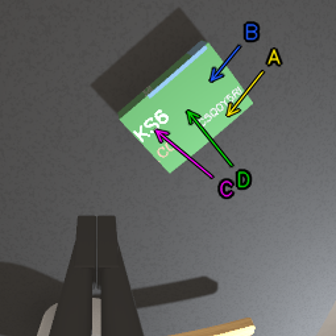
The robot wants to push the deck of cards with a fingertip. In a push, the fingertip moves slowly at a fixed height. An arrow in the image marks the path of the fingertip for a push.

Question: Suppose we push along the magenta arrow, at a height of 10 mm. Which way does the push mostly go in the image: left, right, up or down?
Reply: left

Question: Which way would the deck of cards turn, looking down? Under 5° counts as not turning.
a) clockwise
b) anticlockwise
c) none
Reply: a
